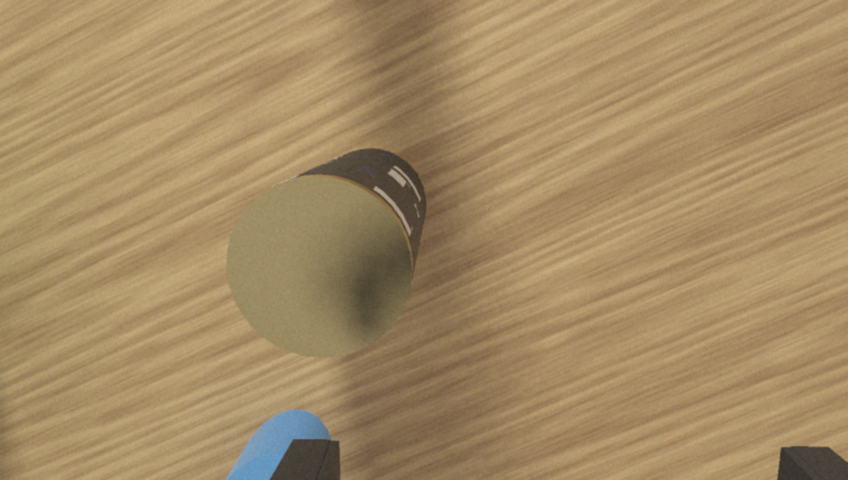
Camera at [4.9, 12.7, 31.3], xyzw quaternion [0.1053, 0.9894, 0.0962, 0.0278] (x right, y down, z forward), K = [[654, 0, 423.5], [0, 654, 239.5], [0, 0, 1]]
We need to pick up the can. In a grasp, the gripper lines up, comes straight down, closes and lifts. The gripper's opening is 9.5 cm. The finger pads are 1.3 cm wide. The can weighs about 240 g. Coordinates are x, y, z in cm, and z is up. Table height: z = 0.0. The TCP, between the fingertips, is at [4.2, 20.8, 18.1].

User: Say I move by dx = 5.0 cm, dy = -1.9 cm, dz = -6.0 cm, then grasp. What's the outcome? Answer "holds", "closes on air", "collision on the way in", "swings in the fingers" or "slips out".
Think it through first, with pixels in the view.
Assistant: Open fingertips: [203, 336] and [508, 338]
Their height above the table: 12.1 cm
Way in: clear.
The fingers overlap it by 1.3 cm from their tips.
They meet a corner or a slope.
That's too steep for friction to hold.
Answer: slips out
